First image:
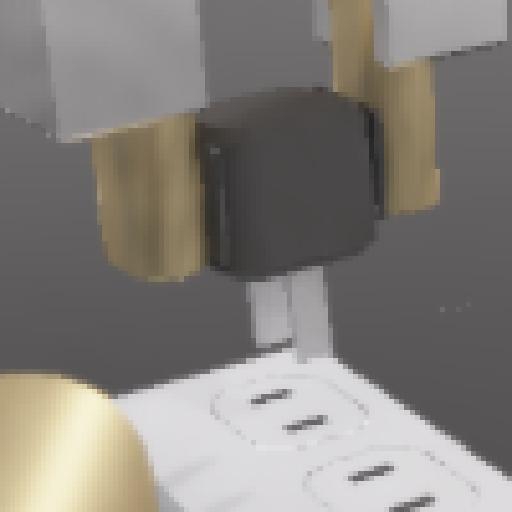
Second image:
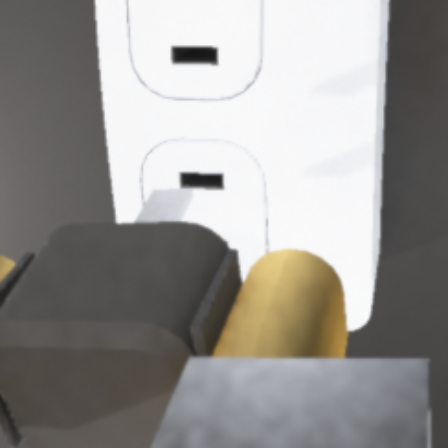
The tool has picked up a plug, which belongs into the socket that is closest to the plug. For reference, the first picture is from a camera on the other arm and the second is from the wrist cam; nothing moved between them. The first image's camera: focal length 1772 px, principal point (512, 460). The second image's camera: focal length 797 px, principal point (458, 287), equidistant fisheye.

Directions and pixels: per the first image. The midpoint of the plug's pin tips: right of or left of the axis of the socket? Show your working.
Leading end at (293, 350), socket at (288, 410)
Gap along the axis ≈ 12.6 mm
Pushed straight in, it lands at (299, 418)
Its miss has a component of 10.4 px right
Scale that way ≈ 5.92 px/mm
Offset = 10.4 / 5.92 = 1.8 mm
Answer: right

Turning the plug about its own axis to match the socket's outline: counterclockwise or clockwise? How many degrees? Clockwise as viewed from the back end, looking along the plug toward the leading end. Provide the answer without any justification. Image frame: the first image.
4° clockwise

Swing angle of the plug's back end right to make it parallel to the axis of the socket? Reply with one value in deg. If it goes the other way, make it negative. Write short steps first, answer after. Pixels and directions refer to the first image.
Leading end at (293, 350)
30 mm back along its center line: (269, 173)
If it were straight, that would be at (279, 177)
The difference has a component of 9.2 px left
At about 6.35 px/mm, that's 9.2 / 6.35 = 1.4 mm
Its back end leans asin(1.4 / 30) = 3° that way, so its leading end points right
Answer: +3

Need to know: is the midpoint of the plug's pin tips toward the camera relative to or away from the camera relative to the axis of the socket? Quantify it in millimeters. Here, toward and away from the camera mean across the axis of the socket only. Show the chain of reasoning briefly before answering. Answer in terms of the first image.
The first image: leading end at (293, 350), socket at (288, 410)
The second image: leading end at (181, 227), socket at (204, 215)
Let g be the gap along the axis, d the offset away from the first image's camera, and s the offset to the right in the first image
s ≈ 1.8 mm
In the first image it looks 9.8 mm out along the axis: 0.9 g + 0.44 d = 9.8
In the second image it looks 3.5 mm out along the axis: 0.5 g + 0.86 d + 0.09 s = 3.5
Solving: g = 12.6 mm, d = -3.4 mm
Answer: 3.4 mm toward

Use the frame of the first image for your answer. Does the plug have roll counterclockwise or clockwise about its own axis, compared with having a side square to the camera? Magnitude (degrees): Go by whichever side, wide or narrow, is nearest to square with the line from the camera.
Hard to tell from this view: probably between 16° counterclockwise and 45° counterclockwise. A closer look or another angle would help.

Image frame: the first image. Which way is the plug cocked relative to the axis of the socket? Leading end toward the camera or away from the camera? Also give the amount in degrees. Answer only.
5° toward

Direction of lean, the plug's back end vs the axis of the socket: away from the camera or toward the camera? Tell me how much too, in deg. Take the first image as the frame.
5° away

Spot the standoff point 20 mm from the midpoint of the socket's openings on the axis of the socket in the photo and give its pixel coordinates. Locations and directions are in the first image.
(279, 302)

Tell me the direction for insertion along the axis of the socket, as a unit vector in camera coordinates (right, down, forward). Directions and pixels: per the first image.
[0.02, 0.88, 0.47]

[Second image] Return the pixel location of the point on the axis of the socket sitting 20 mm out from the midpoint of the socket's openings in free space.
(170, 273)

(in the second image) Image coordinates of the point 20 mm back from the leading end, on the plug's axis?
(143, 306)

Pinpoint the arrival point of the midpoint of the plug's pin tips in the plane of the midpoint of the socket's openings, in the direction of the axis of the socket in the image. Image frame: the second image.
(202, 194)
